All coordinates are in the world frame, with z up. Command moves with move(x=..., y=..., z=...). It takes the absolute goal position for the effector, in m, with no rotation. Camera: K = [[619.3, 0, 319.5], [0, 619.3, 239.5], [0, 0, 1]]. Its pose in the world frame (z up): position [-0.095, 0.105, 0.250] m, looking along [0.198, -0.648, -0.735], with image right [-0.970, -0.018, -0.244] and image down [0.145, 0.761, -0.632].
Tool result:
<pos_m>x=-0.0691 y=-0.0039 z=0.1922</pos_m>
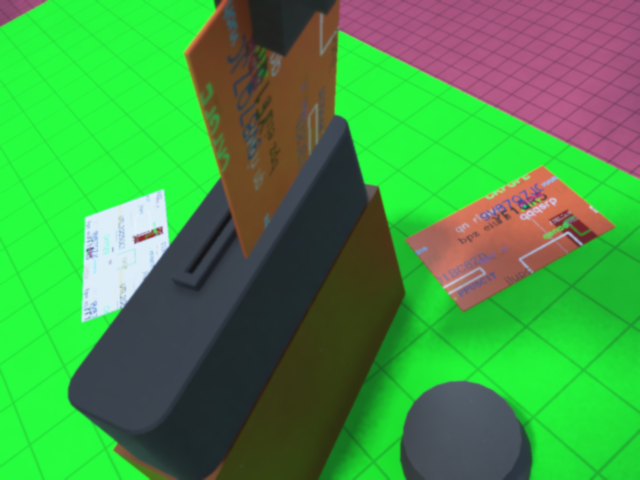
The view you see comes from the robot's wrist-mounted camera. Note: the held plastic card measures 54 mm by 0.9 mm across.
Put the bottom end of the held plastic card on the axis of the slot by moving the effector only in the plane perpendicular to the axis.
move(x=-0.0460, y=-0.0109, z=0.1922)
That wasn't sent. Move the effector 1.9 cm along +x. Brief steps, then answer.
Now at x=-0.0691 y=-0.0039 z=0.1922
Move by x=0.0190 y=0.0000 z=0.0000
x: -0.0691 + 0.0190 = -0.0501
y: -0.0039 + 0.0000 = -0.0039
z: 0.1922 + 0.0000 = 0.1922
So: move(x=-0.0501, y=-0.0039, z=0.1922)
